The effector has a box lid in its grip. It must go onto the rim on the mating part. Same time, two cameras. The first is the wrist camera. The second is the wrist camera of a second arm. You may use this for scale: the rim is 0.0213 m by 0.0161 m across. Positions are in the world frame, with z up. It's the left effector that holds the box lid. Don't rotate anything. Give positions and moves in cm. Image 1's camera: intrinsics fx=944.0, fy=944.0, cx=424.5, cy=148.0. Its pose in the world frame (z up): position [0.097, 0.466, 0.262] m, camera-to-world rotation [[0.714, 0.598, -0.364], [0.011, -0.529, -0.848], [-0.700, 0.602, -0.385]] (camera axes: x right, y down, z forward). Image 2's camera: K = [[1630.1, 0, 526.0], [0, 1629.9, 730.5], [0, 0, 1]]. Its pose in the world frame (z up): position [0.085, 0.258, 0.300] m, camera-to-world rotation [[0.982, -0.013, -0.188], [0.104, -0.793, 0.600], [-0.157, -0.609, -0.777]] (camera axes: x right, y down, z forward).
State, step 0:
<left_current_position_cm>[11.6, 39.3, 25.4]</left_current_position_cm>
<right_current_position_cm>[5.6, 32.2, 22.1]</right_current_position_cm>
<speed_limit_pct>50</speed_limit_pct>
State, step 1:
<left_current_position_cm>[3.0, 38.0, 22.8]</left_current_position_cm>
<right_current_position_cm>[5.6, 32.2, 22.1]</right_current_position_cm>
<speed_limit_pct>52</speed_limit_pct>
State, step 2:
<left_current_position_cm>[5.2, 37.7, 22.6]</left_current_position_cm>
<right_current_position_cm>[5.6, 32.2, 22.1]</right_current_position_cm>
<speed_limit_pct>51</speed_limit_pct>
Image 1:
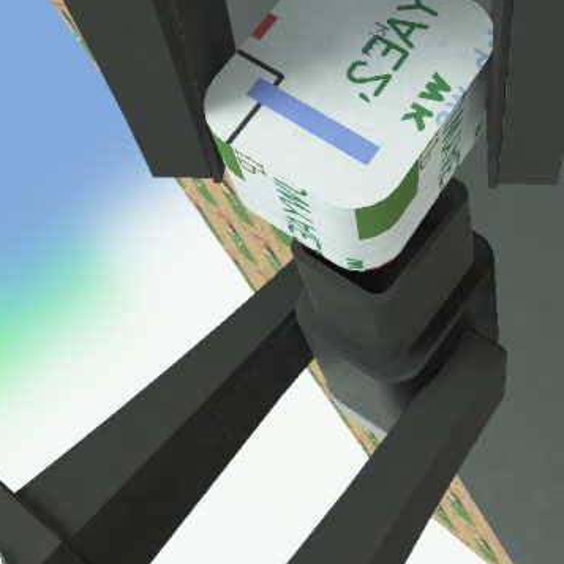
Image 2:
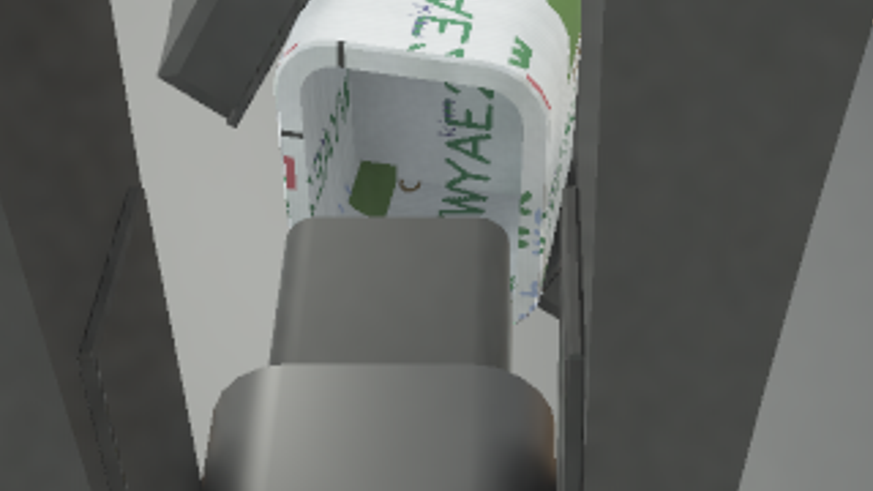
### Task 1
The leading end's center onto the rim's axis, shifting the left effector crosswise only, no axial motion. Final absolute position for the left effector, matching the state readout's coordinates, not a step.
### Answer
[5.2, 37.7, 22.6]
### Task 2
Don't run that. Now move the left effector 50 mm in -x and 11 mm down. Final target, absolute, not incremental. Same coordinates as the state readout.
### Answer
[0.2, 37.7, 21.5]
